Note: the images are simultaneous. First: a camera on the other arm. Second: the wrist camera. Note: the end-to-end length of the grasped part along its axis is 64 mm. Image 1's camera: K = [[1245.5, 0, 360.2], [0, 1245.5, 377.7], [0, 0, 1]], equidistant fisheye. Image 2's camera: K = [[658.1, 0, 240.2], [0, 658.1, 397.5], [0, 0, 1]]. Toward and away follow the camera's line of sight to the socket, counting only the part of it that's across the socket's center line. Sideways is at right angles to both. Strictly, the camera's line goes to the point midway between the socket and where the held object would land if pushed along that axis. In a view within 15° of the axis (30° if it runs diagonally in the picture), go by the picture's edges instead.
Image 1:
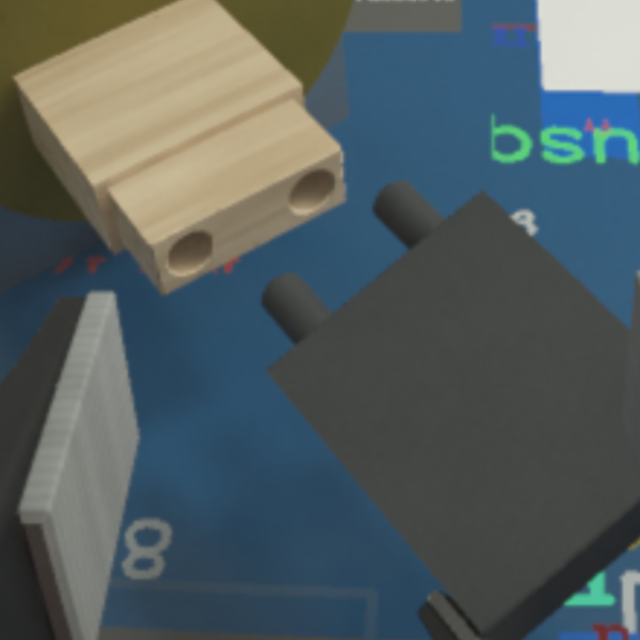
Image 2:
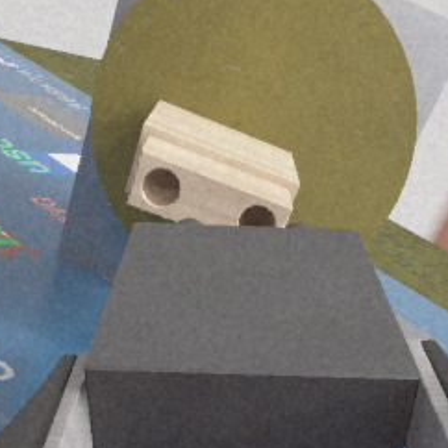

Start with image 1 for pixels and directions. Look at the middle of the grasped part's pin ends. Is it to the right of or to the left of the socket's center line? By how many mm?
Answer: Right, 7 mm
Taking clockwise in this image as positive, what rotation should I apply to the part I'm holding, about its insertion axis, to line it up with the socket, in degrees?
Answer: +18.4°
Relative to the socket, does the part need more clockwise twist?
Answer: Yes.
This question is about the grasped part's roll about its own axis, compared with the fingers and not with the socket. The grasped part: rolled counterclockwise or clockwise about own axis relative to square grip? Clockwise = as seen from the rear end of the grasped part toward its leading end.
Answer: Clockwise
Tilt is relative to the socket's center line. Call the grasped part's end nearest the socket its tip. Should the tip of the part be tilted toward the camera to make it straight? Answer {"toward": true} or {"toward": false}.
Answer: {"toward": false}
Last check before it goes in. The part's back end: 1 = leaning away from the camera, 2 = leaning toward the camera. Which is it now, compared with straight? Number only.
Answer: 1
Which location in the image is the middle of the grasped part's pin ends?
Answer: (334, 243)
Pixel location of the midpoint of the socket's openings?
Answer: (252, 222)
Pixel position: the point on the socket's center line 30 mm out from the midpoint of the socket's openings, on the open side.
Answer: (357, 344)
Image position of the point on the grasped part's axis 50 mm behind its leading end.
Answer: (544, 469)
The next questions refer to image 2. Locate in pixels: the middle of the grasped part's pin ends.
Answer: (243, 236)
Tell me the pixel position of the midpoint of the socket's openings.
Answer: (209, 206)
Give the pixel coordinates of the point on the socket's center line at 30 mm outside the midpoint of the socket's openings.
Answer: (202, 254)
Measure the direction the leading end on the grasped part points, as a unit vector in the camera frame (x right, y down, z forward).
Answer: [-0.01, -0.57, 0.82]
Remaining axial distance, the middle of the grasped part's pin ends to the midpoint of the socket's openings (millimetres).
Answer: 12 mm
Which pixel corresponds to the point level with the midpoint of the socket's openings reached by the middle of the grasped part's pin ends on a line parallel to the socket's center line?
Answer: (243, 219)
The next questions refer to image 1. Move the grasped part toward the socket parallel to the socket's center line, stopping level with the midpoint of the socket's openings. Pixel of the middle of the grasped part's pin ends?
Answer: (295, 200)
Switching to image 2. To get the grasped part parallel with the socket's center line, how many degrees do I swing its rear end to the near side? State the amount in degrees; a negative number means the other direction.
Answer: 2.0
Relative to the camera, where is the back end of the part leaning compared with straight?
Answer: Away from the camera
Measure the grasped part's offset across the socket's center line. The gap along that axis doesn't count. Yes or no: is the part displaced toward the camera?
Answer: No
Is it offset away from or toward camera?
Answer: Away
